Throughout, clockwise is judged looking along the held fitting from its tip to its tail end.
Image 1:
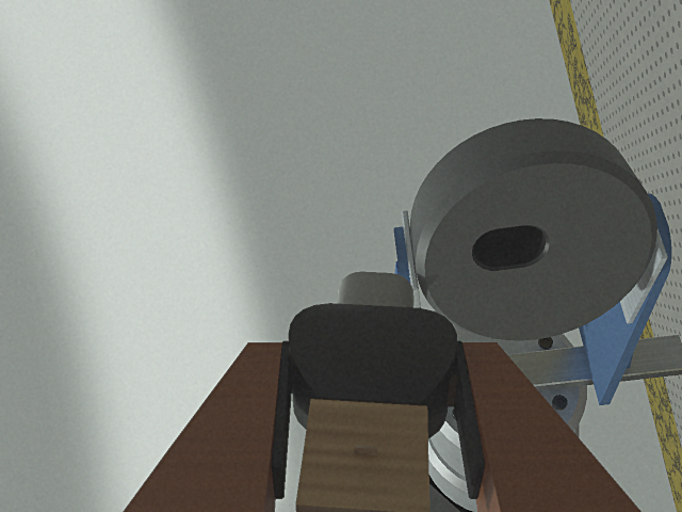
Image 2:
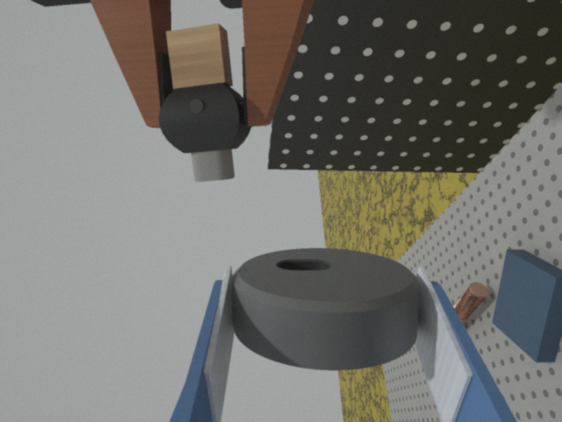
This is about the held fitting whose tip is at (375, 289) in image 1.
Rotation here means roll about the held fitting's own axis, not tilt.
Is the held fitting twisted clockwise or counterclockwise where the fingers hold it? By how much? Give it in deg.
0°
